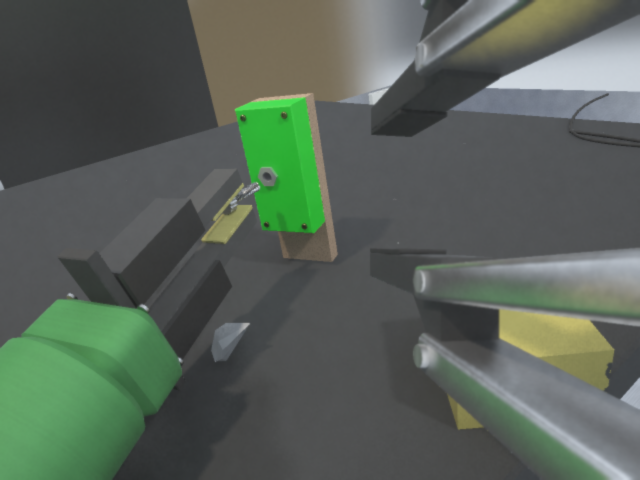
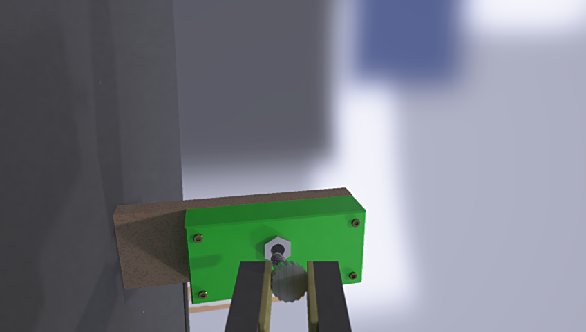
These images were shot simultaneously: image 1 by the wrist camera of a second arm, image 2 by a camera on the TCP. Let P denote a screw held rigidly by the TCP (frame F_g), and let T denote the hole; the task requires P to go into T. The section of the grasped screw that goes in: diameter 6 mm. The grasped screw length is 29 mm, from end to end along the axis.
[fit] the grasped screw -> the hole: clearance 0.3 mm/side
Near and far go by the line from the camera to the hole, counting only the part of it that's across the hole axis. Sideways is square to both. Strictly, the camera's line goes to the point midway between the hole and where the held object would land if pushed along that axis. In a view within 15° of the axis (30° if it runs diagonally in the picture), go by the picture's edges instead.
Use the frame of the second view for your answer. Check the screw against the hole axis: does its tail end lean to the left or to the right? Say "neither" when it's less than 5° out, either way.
neither
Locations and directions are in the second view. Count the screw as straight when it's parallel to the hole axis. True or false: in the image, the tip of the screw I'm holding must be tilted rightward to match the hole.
True
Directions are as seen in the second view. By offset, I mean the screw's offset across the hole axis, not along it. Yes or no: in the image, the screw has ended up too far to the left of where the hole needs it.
Yes
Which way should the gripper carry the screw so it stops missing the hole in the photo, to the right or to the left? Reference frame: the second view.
It should carry it to the right.
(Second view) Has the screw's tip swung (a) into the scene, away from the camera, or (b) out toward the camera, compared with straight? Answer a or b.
a
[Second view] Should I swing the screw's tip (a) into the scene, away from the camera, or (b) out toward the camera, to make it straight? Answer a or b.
b
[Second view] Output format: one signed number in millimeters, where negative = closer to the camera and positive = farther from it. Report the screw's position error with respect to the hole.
-2.5
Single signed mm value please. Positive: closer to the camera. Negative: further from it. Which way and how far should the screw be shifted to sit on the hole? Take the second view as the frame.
-2.5
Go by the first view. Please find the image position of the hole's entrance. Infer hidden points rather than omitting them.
(267, 177)
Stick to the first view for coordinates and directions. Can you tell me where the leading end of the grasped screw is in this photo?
(256, 186)
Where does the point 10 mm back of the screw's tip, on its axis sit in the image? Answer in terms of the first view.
(245, 192)
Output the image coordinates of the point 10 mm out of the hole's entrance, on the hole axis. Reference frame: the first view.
(259, 182)
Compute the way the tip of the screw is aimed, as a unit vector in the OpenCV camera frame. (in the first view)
[0.61, -0.43, 0.67]
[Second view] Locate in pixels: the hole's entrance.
(277, 250)
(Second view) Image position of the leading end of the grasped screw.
(276, 259)
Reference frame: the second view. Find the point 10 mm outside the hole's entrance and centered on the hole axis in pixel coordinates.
(281, 261)
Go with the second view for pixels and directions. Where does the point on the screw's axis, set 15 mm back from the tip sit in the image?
(283, 270)
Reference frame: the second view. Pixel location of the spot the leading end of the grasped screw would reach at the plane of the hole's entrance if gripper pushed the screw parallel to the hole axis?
(272, 247)
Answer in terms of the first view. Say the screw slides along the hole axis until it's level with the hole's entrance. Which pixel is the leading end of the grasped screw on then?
(265, 180)
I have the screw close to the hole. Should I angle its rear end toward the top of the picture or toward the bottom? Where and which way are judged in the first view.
Bottom
